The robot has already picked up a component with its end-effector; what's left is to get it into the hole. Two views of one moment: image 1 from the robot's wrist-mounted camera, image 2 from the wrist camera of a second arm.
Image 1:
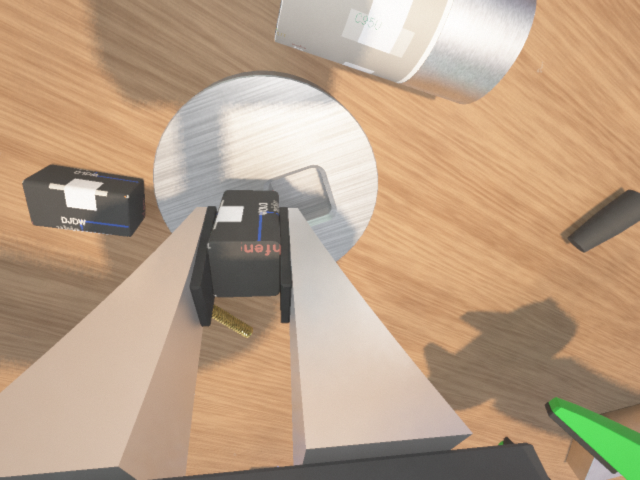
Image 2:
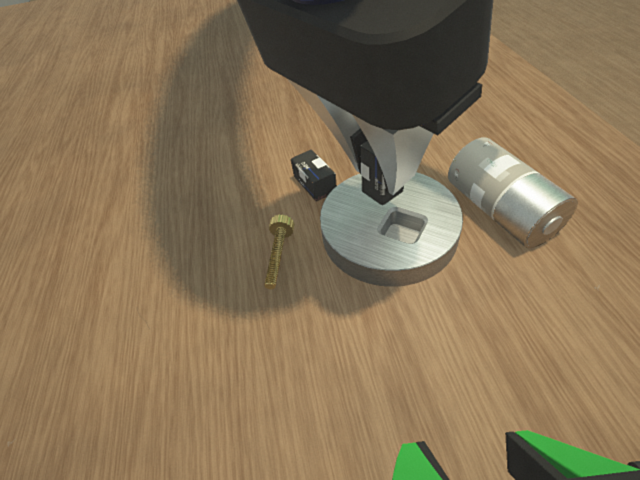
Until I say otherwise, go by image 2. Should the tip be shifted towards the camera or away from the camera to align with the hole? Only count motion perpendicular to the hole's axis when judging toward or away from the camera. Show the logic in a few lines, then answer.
Image 2: tip at [382, 191], hole at [402, 224]
Image 1: tip at [252, 214], hole at [301, 200]
Let g be the gap along the axis, d the offset away from image 2's camera, and s the offset to the right in image 2
s ≈ -11.7 mm
In image 2 it looks 17.2 mm out along the axis: 0.68 g + 0.73 d + 0.03 s = 17.2
In image 1 it looks 1.8 mm out along the axis: 0.43 g - 0.77 d - 0.47 s = 1.8
Solving: g = 12.9 mm, d = 12.0 mm
Final answer: Towards
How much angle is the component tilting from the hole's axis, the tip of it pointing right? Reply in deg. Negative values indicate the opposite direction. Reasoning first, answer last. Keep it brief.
Tip at [382, 191]
10 mm back along its center line: [382, 177]
If it were straight, that would be at [382, 177]
The difference has a component of 0.0 px right
At about 1.93 px/mm, that's 0.0 / 1.93 = 0.0 mm
Its back end leans asin(0.0 / 10) = 0° that way
Final answer: 0
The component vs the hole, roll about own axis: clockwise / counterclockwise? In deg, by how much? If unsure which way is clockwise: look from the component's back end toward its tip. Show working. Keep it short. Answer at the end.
Across its tip, its midline runs from [371, 183] to [393, 198]
Matched to the hole, that would run from [368, 187] to [397, 195]
So it's rolled about 21° clockwise
Final answer: 21° clockwise
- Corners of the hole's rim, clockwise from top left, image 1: [265, 185], [319, 167], [334, 214], [285, 230]
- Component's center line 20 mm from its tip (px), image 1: [248, 248]
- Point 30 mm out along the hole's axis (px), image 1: [308, 245]
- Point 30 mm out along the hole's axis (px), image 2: [406, 182]
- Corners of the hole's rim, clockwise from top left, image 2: [392, 207], [426, 218], [413, 242], [378, 231]
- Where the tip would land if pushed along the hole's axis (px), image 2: [382, 208]
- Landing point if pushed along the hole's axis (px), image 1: [254, 197]
